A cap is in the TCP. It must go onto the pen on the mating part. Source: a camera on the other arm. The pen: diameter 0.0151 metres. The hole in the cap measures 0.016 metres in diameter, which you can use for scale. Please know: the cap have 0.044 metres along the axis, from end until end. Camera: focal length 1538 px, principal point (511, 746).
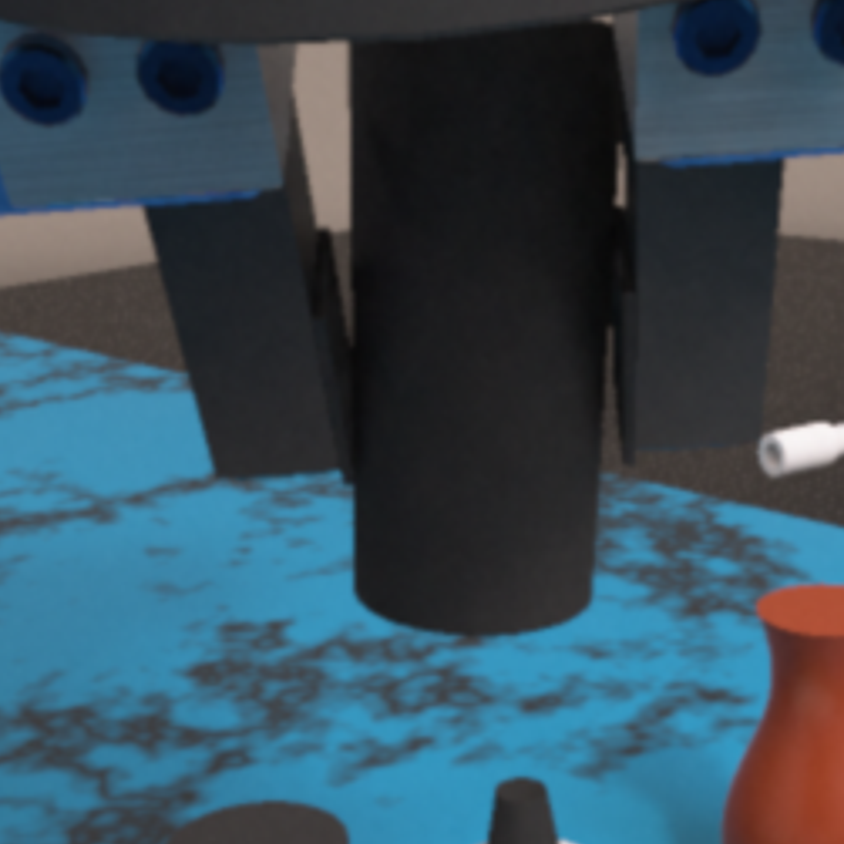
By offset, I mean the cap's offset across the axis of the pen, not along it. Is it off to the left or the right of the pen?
left
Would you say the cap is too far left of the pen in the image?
Yes
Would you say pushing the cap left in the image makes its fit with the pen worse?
Yes
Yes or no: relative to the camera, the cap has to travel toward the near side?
Yes
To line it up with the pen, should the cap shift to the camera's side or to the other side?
the camera's side
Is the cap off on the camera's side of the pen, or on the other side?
the other side
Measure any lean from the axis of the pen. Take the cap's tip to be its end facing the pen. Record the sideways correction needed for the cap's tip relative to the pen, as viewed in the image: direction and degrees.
Right, 4°
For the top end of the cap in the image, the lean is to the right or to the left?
right
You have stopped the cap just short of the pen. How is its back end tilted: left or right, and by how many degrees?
Right, 4°
